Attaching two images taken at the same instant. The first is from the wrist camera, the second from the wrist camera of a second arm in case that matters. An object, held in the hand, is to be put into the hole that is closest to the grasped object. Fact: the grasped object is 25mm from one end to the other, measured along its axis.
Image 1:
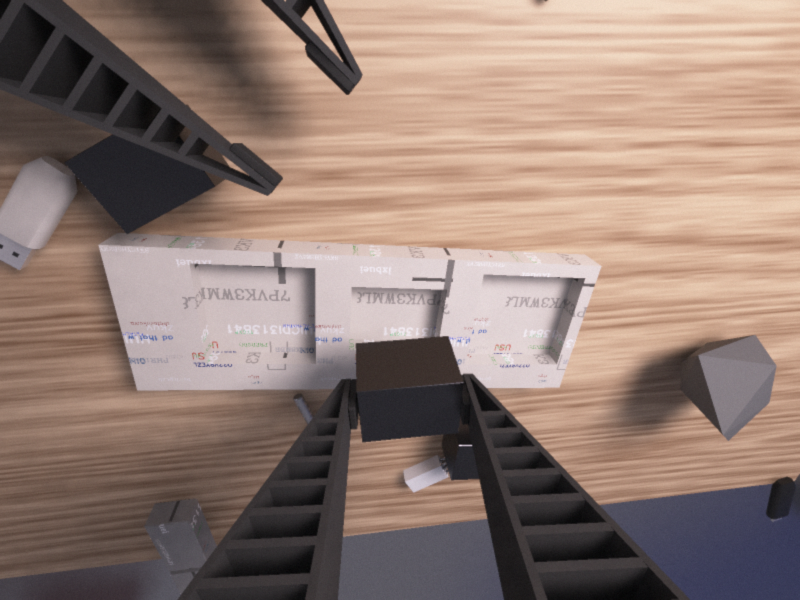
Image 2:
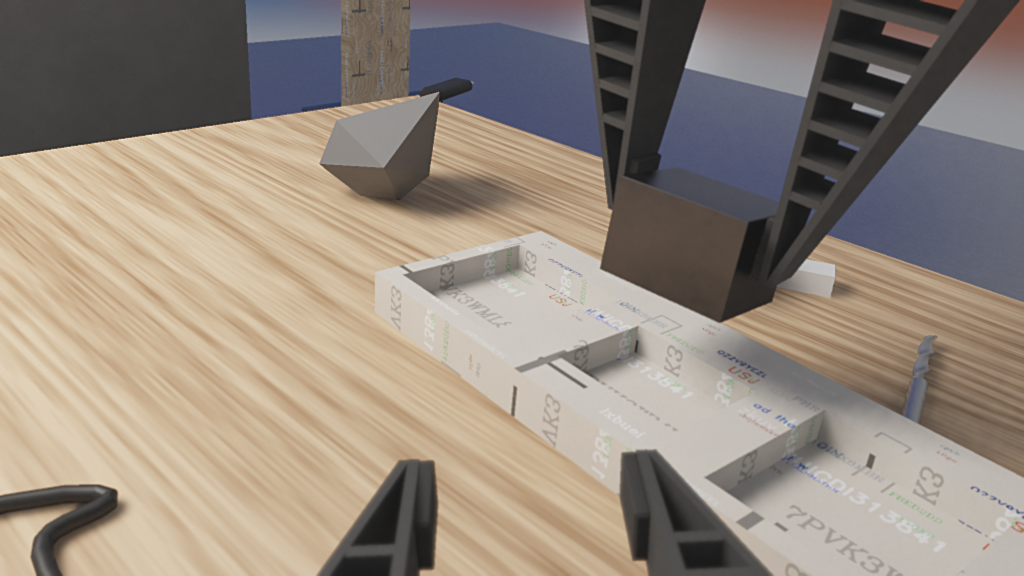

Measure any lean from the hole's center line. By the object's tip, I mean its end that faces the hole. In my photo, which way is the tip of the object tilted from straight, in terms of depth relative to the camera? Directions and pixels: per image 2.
Toward the camera
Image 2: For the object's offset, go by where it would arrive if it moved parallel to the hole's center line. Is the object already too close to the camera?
No
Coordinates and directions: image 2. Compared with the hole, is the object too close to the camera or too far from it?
Too far
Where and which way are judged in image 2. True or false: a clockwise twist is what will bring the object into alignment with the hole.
True
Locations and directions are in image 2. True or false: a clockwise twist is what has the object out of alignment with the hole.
False
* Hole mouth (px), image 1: (397, 320)
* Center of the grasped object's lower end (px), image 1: (402, 364)
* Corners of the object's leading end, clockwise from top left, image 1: (355, 342), (448, 335), (445, 384), (360, 391)
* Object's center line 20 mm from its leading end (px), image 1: (409, 403)
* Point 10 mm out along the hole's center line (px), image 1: (399, 332)
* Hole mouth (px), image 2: (654, 373)
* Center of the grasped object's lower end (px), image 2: (685, 286)
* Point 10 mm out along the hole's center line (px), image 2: (660, 339)
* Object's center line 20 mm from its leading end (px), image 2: (704, 209)
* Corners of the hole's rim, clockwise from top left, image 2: (556, 355), (638, 325), (756, 391), (675, 431)
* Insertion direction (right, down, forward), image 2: [-0.08, 0.90, 0.43]
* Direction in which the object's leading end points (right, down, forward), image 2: [-0.16, 0.91, 0.37]
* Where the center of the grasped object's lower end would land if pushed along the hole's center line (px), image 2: (670, 365)
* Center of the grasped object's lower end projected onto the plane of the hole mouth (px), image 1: (396, 333)
